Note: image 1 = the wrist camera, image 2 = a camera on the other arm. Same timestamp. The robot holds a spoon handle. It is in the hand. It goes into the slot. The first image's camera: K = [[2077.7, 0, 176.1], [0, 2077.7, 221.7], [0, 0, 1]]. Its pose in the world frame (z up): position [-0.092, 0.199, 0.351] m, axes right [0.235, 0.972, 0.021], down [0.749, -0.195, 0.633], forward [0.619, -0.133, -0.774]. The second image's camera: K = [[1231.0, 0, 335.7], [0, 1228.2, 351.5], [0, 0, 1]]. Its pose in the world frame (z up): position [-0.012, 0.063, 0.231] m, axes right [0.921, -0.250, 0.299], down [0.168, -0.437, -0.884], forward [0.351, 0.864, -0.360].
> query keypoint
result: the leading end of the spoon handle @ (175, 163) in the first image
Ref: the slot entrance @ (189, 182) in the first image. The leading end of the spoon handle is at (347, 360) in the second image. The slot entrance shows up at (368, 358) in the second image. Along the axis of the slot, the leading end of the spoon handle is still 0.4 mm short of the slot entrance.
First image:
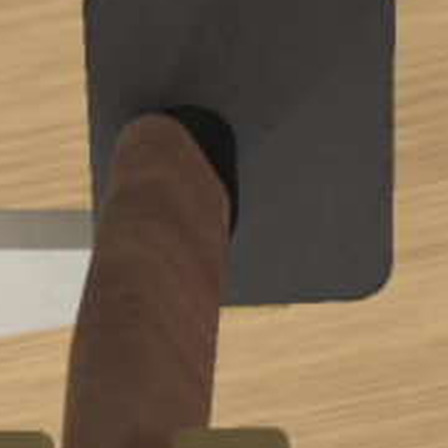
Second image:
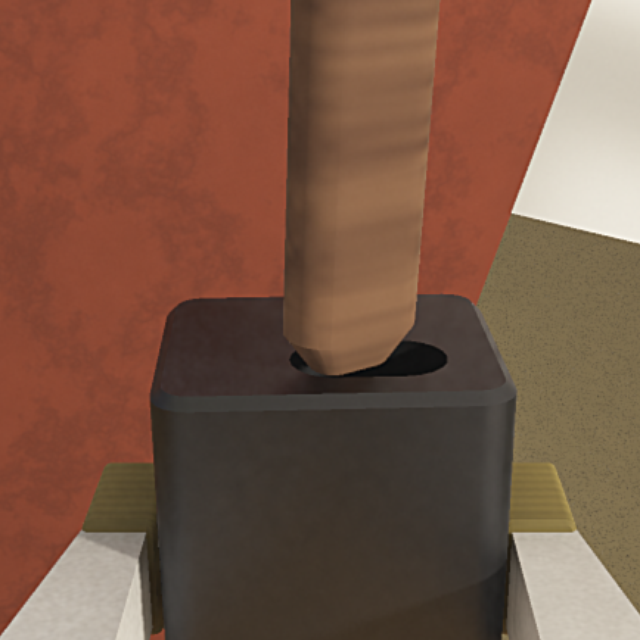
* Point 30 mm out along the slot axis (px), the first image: (201, 302)
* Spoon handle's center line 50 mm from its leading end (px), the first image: (136, 404)
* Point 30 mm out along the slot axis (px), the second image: (371, 69)
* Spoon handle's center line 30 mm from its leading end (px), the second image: (362, 73)
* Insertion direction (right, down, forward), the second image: [0.00, 0.93, 0.38]
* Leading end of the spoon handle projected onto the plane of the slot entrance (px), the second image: (347, 363)
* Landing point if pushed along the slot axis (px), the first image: (175, 161)
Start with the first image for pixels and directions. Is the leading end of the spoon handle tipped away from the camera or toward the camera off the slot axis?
Toward
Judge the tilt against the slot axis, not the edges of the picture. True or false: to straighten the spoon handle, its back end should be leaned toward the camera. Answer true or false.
true
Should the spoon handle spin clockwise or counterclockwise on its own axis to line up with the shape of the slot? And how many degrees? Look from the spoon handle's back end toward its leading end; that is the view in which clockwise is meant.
Clockwise, 30°
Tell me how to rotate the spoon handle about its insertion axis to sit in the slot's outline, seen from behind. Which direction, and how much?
Clockwise, 30 degrees
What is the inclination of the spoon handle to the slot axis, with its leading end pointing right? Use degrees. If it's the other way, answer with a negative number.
5
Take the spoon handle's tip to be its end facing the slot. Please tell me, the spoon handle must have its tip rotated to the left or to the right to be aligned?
To the left.
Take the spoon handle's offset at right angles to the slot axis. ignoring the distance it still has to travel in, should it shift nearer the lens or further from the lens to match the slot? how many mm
further from the lens, 2 mm
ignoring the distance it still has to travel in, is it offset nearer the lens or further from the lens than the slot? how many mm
nearer the lens, 2 mm
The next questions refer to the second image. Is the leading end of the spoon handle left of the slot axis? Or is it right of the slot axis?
Left
